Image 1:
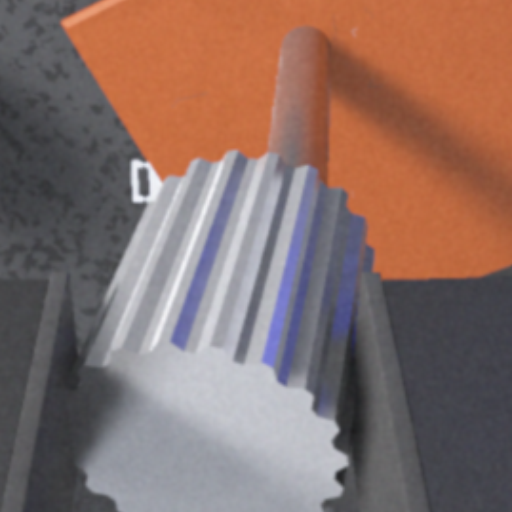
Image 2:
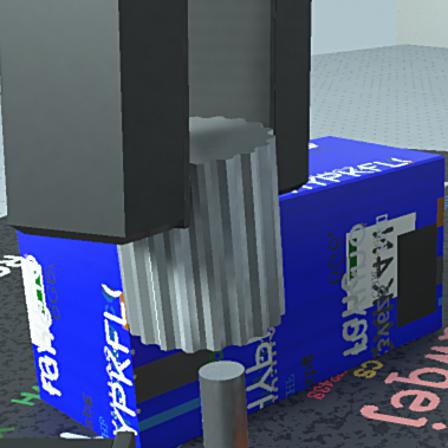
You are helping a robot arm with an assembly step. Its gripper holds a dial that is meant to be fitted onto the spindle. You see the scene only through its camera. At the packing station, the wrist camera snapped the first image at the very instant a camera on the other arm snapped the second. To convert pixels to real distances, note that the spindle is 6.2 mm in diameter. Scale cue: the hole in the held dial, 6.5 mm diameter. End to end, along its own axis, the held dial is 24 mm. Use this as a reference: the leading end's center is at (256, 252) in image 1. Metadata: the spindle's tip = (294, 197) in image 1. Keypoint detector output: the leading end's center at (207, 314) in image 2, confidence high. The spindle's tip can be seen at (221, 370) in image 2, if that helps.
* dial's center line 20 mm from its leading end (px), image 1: (209, 415)
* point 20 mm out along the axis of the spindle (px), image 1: (282, 332)
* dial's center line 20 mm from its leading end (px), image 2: (192, 168)
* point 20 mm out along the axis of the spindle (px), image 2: (212, 230)
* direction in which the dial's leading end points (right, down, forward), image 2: [0.03, 0.91, 0.42]
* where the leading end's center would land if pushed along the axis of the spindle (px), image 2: (211, 379)
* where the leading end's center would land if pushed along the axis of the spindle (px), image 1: (264, 195)
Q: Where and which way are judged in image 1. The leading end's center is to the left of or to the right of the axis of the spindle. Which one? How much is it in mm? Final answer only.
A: left, 3 mm
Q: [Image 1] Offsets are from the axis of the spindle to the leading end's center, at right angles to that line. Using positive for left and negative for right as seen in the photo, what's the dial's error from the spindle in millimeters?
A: +3 mm
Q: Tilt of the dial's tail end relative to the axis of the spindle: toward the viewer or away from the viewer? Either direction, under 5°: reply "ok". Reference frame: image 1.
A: ok
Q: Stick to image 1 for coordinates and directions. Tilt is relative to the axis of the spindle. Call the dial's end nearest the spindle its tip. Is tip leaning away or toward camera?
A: toward
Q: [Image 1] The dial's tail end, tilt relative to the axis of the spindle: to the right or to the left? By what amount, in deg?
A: left, 5°
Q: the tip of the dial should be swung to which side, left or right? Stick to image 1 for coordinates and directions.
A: left
